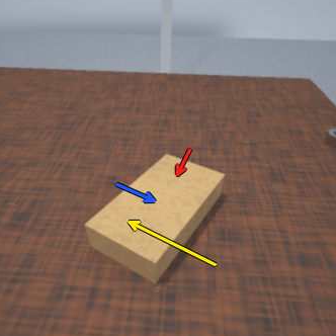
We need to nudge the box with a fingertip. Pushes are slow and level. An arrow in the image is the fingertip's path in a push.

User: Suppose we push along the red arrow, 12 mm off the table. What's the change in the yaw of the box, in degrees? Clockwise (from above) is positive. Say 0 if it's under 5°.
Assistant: 0
